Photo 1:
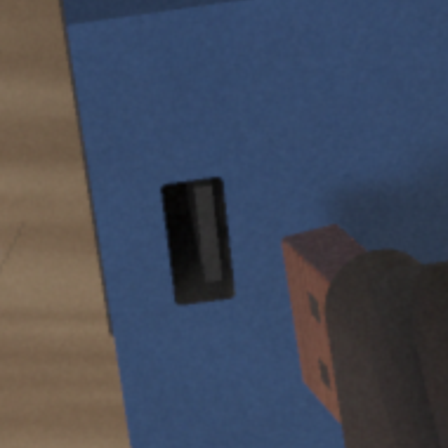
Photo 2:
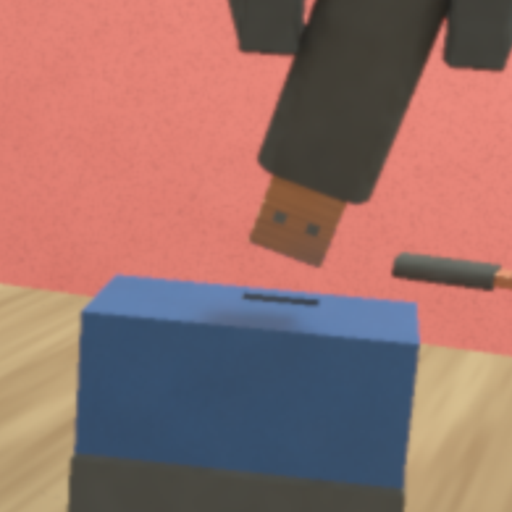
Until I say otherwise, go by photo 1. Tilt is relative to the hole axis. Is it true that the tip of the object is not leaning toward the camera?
Yes

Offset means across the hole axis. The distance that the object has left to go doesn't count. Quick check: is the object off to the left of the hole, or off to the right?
It's off to the right.

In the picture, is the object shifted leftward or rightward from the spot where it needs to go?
It's shifted rightward.

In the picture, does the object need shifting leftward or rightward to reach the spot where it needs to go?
It needs shifting leftward.

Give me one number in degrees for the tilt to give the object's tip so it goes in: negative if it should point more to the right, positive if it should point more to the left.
-14°
